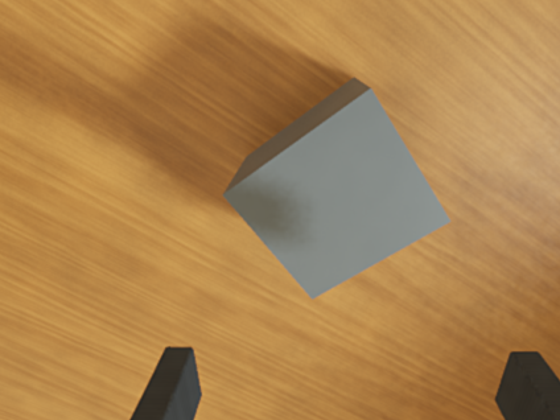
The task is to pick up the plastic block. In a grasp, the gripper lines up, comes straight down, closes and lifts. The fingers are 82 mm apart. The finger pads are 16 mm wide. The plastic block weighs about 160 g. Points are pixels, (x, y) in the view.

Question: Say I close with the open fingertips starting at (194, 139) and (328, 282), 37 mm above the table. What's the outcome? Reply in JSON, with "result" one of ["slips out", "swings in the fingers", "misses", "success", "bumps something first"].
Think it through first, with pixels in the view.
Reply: Way in: clear.
The fingers overlap it by 15 mm from their tips.
Width at the pads: 56 mm
Once gripped, the pads press on it head-on.
Weight: about 160 g
Center of mass: (333, 184), 28 mm horizontally from the middle of where it's gripped
The pads can hold that.
Answer: {"result": "success"}
